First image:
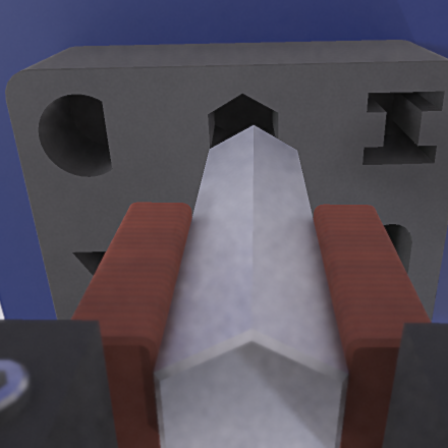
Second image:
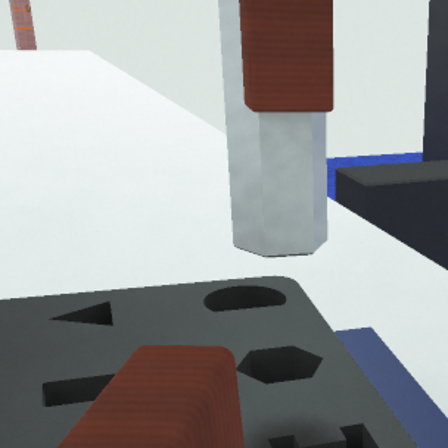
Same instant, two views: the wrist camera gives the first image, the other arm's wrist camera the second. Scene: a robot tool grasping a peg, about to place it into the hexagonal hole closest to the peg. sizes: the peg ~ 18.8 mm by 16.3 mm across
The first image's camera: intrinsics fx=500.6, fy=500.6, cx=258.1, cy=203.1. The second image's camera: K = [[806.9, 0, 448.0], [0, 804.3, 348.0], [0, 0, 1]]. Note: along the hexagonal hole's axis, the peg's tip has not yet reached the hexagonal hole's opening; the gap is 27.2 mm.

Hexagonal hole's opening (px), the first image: (243, 133)
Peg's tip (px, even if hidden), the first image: (253, 172)
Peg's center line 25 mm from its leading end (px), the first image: (252, 236)
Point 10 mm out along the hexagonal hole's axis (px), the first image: (243, 146)
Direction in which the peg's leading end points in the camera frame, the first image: [-0.01, -0.43, 0.90]
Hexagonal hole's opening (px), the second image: (280, 363)
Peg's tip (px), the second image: (281, 245)
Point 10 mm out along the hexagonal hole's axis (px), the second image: (278, 321)
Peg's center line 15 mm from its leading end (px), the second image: (278, 170)
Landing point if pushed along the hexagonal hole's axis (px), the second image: (285, 366)
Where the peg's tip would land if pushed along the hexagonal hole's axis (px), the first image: (250, 129)
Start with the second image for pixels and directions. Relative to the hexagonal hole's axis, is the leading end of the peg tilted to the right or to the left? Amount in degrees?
0°
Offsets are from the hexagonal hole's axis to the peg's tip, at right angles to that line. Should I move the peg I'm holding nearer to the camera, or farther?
I should move it farther.
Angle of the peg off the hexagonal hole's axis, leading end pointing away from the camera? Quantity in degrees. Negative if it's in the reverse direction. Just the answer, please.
-1
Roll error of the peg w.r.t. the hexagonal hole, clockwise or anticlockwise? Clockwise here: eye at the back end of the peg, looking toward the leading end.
Clockwise
